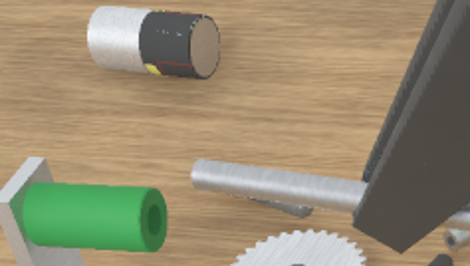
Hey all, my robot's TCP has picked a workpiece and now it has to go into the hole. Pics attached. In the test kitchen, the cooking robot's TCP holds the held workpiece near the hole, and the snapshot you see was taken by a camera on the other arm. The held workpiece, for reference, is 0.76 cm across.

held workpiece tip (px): (199, 174)
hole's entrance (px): (154, 220)
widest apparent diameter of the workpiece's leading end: 31 px
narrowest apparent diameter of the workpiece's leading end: 16 px
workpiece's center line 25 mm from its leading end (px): (289, 187)
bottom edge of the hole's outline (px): (154, 236)
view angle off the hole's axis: 64°
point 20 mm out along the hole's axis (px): (228, 224)
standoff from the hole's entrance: 13.3 mm
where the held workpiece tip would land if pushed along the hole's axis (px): (150, 172)
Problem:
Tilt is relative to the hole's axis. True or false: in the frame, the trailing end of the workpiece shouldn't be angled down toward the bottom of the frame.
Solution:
True
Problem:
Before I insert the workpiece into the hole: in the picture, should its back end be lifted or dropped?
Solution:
Lifted
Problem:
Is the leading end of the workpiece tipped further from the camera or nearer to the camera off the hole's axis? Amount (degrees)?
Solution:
further, 8°
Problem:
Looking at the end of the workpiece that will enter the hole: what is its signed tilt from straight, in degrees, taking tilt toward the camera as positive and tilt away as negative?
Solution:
-8°
